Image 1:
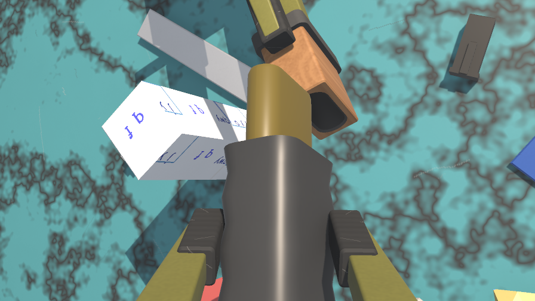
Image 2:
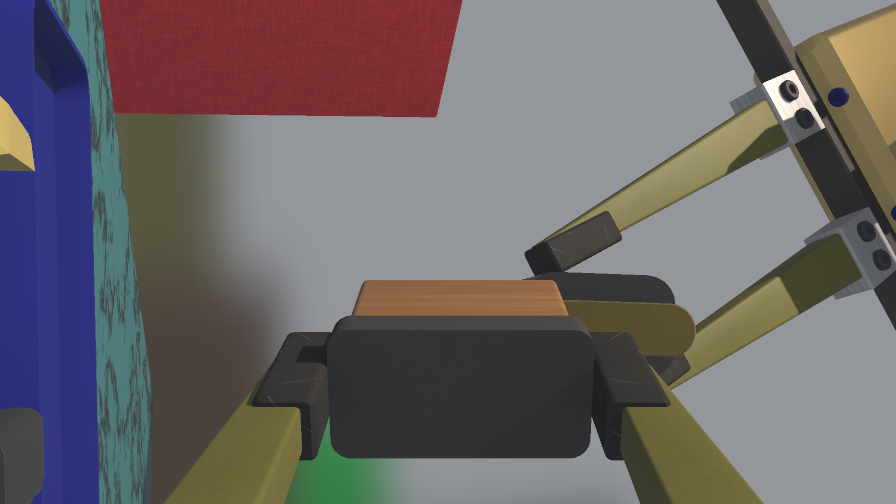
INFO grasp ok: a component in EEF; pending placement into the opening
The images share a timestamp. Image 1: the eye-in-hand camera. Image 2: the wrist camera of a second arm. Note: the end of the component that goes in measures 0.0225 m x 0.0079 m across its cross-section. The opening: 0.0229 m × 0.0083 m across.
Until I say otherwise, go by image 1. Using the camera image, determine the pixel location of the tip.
[281, 84]
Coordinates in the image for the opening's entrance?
[322, 113]
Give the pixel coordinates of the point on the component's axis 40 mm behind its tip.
[280, 257]
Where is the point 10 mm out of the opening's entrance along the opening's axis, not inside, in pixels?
[334, 143]
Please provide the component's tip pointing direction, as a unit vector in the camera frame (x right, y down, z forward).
[0.01, -0.94, 0.35]
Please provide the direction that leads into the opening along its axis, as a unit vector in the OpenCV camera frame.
[-0.27, -0.83, 0.48]
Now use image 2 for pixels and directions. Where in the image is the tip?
[623, 328]
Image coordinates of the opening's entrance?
[459, 323]
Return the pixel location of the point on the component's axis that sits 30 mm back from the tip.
[587, 323]
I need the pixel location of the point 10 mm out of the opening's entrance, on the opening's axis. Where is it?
[458, 300]
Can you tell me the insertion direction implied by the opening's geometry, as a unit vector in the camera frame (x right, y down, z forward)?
[0.00, 0.26, -0.97]
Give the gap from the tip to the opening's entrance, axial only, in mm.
2 mm
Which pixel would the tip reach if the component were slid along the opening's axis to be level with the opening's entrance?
[625, 333]
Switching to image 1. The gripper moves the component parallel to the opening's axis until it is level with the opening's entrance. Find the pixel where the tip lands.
[278, 77]
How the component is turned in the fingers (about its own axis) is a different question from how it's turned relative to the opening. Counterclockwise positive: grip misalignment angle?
+29.2°
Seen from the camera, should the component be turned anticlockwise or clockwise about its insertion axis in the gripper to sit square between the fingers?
Clockwise
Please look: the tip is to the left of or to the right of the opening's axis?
Left
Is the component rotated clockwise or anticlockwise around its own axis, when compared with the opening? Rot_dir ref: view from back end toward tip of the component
Anticlockwise
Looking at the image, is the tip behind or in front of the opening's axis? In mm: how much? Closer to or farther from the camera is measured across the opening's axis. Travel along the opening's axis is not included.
In front, 23 mm
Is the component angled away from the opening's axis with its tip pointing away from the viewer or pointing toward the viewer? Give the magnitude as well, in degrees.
Toward, 5.2°
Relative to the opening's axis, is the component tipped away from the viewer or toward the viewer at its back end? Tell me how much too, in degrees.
Away, 5.2°
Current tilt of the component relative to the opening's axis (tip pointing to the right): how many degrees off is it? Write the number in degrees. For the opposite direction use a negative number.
18.5
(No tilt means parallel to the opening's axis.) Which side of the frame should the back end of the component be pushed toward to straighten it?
Right
